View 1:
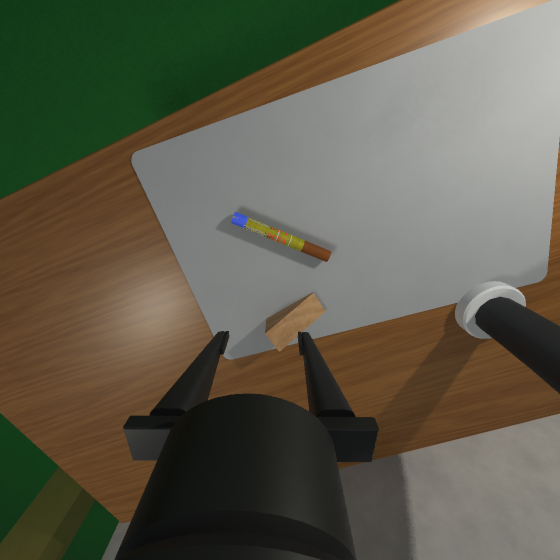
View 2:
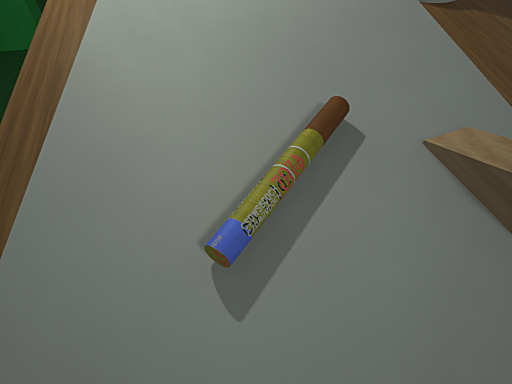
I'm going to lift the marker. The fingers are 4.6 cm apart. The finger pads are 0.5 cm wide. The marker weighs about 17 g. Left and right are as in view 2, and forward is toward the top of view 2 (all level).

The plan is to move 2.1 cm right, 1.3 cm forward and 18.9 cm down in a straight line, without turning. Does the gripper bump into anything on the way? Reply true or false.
false
